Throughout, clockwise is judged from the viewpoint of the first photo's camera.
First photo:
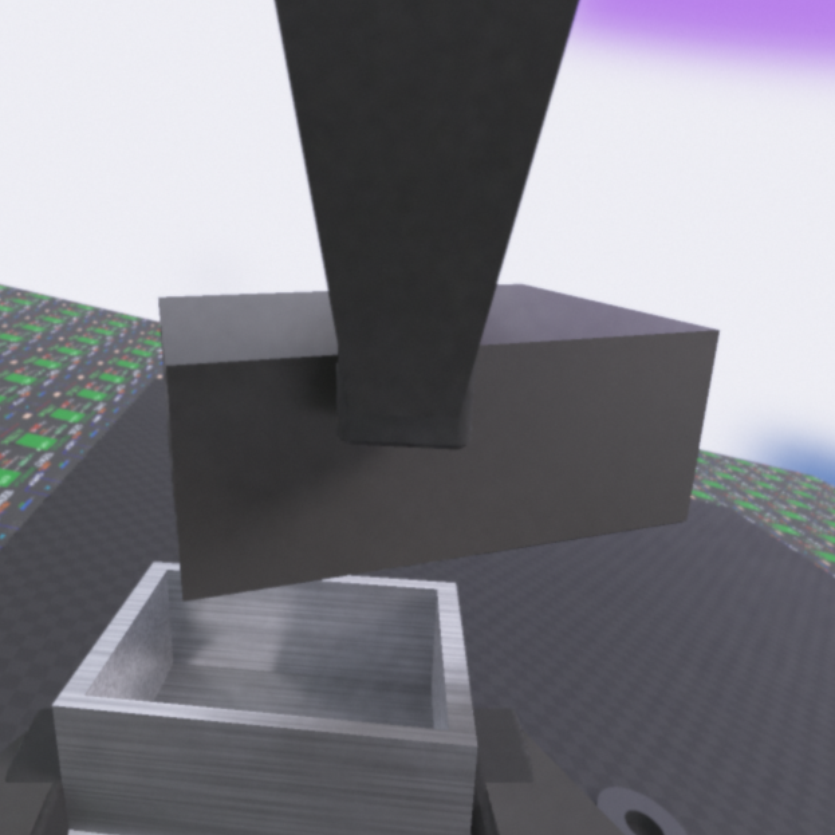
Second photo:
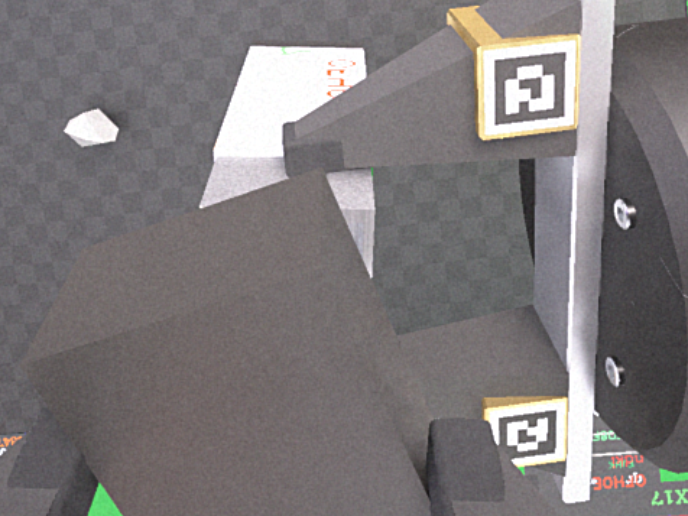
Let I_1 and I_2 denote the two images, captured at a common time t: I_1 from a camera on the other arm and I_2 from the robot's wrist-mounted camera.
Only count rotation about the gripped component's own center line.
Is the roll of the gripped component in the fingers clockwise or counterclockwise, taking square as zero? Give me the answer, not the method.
counterclockwise
